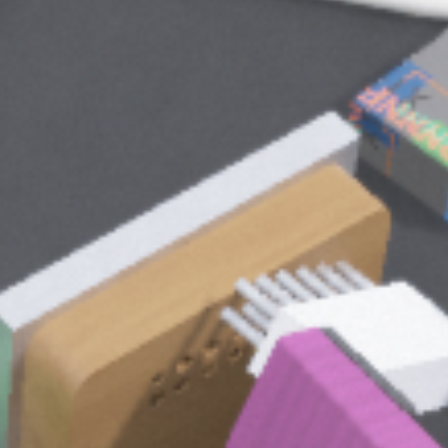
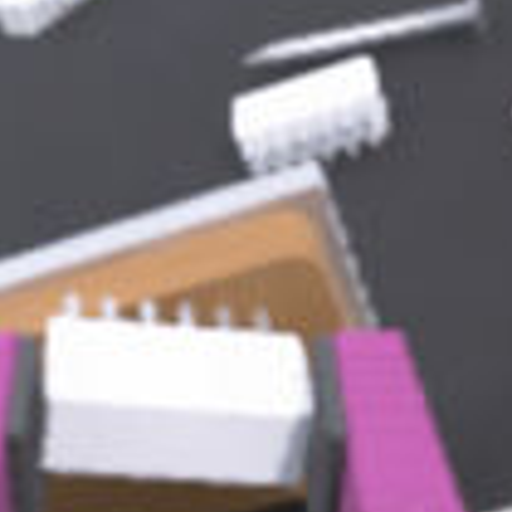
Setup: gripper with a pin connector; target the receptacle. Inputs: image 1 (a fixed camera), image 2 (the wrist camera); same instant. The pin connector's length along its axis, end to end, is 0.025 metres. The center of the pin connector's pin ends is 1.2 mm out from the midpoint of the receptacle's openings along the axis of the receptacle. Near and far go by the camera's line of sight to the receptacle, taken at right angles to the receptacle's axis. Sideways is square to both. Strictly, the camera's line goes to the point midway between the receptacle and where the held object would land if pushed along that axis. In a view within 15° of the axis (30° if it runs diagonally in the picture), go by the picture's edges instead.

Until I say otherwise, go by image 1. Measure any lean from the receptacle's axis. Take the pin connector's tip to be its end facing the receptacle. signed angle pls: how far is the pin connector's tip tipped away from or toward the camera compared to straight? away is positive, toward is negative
-2°
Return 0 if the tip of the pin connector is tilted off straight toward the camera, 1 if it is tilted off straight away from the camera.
0
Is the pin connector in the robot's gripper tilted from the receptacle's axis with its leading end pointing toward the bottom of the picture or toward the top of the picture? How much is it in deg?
down, 4 deg
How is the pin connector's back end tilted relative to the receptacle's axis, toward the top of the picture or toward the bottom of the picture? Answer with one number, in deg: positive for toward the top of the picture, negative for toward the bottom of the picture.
4
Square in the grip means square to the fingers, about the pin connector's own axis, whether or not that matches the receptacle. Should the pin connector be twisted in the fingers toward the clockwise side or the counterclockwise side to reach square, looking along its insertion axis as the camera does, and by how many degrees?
the counterclockwise side, 8 degrees
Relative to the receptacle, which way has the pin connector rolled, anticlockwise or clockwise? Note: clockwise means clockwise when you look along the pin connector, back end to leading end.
clockwise
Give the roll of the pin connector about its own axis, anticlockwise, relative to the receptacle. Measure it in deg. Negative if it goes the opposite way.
-29
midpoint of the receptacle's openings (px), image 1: (223, 351)
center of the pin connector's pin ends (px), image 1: (282, 288)
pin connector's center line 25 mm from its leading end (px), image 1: (406, 389)
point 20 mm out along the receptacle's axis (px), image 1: (311, 438)
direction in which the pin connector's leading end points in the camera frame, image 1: [-0.63, -0.57, 0.53]
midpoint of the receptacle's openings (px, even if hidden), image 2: (125, 389)
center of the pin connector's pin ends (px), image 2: (164, 325)
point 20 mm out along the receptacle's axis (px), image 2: (120, 486)
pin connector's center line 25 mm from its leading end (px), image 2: (178, 440)
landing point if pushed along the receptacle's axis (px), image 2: (164, 320)
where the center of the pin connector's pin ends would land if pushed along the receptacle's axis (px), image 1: (277, 283)
